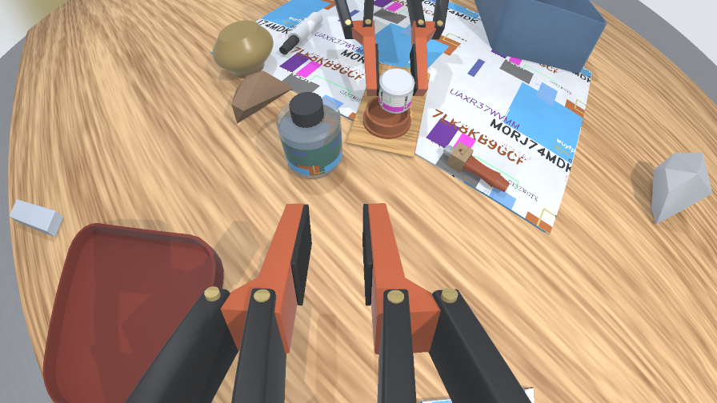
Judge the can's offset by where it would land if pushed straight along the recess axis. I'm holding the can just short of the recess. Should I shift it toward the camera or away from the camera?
I should shift it toward the camera.

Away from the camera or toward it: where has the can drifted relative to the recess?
Away from it

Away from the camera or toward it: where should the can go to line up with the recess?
Toward it

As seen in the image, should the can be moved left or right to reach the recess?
Left

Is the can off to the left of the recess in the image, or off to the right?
It's off to the right.

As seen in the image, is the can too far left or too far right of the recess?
Too far right

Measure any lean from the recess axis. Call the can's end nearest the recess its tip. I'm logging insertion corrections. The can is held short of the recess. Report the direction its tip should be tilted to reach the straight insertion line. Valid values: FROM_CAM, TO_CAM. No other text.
TO_CAM

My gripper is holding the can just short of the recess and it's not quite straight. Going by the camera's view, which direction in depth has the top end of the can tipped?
Toward the camera

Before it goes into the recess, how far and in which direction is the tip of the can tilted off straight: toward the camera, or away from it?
10° away from the camera
